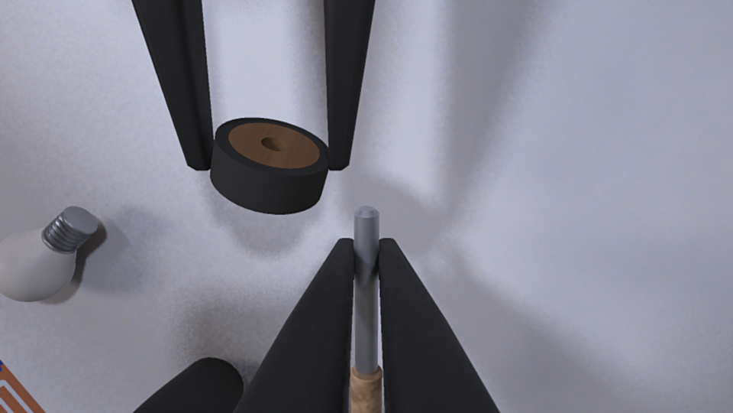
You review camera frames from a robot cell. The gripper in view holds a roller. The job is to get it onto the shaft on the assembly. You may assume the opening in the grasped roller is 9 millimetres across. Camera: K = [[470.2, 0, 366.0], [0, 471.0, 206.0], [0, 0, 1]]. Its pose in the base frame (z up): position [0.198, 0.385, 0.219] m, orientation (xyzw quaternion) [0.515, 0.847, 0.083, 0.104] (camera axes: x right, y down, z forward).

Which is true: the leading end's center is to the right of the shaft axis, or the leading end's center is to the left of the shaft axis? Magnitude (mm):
Left, 33 mm
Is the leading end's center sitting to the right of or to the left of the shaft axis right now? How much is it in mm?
Left, 33 mm
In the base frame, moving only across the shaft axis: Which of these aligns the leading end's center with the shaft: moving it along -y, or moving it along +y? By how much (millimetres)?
+y, 29 mm
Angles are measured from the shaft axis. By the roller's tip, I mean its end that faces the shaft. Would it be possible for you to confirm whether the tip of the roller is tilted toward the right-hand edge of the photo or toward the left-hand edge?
It is tilted toward the left-hand edge.
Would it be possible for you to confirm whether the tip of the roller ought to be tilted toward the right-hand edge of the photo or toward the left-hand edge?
It ought to be tilted toward the right-hand edge.
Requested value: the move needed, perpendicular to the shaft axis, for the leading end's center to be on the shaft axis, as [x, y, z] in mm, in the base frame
[-14.8, 29.3, -3.3]
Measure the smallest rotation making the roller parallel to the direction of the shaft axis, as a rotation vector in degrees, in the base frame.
[6, -9, 18]
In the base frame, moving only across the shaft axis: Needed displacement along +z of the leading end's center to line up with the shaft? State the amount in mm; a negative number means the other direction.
-3
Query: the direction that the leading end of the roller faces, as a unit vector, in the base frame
[0.95, 0.13, -0.27]
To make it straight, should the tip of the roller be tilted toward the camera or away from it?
The tip should be tilted 14.6° toward the camera.
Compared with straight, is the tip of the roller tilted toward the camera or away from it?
The tip is tilted 14.6° away from the camera.
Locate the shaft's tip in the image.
(366, 208)
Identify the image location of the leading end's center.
(267, 182)
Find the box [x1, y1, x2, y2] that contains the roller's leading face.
[209, 154, 321, 216]
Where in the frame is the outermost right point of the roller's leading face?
(321, 193)
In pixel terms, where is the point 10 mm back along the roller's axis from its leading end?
(272, 157)
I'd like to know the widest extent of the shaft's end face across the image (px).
16 px
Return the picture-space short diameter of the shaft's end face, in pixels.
5 px
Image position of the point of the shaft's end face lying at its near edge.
(367, 211)
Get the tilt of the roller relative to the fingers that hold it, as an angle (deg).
20.8°
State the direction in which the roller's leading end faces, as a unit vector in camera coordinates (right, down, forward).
[-0.28, 0.81, 0.52]
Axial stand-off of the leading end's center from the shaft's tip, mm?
9 mm
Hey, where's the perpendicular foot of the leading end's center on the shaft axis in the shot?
(366, 182)
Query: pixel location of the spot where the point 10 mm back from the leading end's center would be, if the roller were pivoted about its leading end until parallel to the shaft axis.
(265, 153)
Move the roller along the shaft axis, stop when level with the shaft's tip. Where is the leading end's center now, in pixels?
(269, 208)
